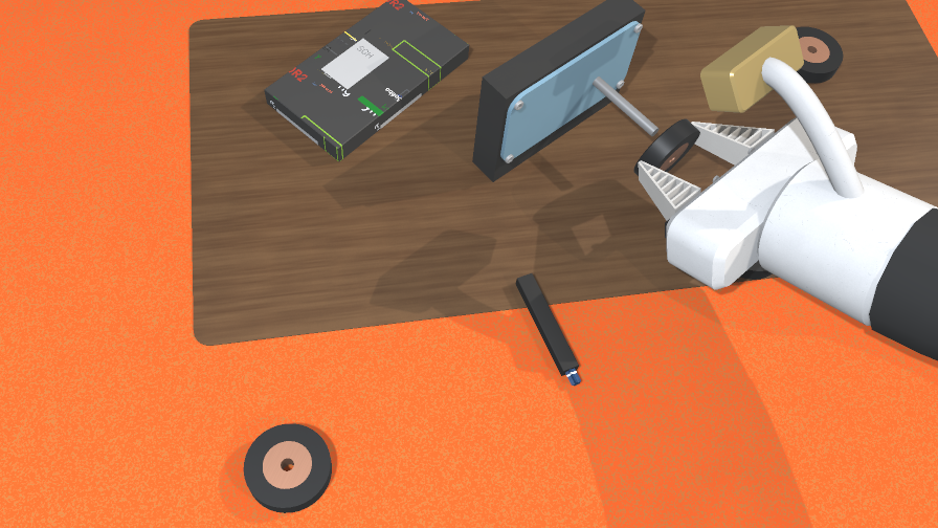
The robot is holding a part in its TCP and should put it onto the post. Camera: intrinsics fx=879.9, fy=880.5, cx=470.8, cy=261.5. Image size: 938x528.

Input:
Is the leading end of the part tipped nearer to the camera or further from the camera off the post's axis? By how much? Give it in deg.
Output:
4.6° nearer

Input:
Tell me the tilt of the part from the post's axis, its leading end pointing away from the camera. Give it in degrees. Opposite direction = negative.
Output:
-4.6

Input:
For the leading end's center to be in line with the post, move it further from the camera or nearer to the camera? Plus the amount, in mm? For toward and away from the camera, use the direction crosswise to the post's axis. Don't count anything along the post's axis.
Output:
Can't tell exactly from this view: somewhere between 7.0 mm nearer and 4.0 mm further. I'd look again from closer, or from another side.

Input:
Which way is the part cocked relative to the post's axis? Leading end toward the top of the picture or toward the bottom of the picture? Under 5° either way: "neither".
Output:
neither

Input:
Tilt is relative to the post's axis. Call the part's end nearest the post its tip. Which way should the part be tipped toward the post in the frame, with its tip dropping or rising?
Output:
dropping
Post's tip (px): x=655, y=132
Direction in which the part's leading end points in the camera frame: [-0.65, -0.71, 0.25]
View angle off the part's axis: 78.4°
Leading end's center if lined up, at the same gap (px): x=664, y=140
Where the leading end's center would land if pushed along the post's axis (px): x=650, y=137
